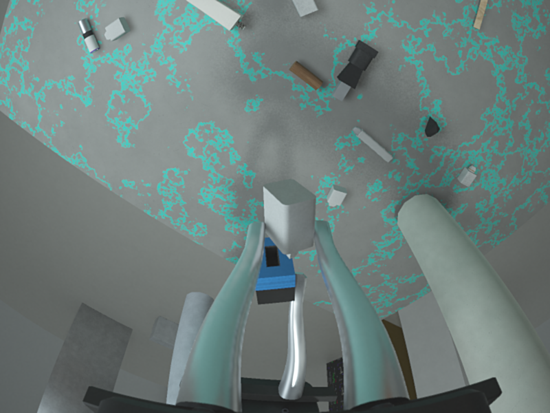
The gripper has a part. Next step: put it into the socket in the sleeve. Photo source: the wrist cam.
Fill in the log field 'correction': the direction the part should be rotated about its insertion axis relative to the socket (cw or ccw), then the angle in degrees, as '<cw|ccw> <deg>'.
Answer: cw 20
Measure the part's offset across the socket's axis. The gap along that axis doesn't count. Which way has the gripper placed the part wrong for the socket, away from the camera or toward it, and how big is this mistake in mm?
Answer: Toward the camera, 9.1 mm.
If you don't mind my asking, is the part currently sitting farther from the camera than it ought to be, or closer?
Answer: closer
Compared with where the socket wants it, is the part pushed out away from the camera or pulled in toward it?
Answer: Pulled in
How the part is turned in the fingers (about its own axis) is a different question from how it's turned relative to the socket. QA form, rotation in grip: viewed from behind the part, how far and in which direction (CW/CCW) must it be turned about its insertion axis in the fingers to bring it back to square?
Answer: 27° CW
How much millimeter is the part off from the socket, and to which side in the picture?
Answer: 8.1 mm to the right
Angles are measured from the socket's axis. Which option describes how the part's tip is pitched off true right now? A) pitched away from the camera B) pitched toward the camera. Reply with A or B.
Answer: B
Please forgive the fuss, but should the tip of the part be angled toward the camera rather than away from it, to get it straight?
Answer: No
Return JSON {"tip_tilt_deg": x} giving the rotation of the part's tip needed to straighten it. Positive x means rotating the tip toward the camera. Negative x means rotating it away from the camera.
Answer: {"tip_tilt_deg": -10}
